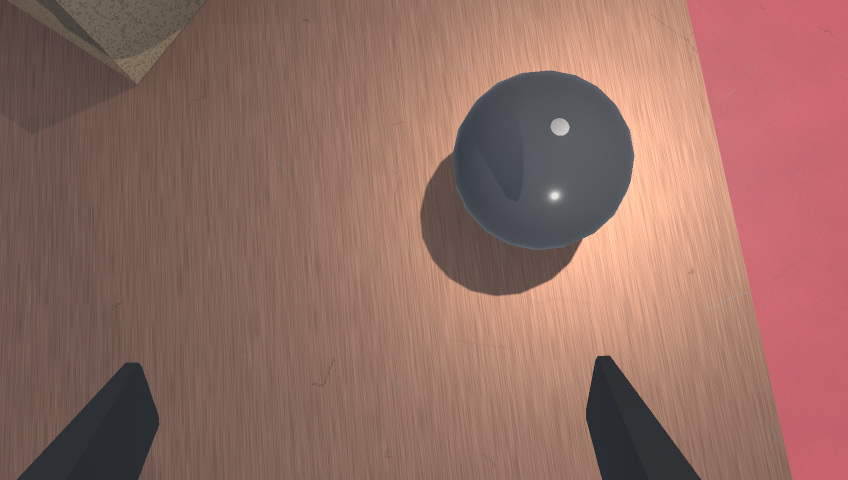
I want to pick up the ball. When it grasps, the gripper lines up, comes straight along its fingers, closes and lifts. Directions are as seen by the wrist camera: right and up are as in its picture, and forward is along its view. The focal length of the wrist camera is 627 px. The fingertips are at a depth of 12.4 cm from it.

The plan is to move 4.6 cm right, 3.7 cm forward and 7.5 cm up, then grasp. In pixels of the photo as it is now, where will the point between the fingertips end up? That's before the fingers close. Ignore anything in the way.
(562, 61)

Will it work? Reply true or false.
false

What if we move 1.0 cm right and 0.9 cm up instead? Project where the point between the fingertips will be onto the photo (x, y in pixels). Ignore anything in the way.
(421, 345)
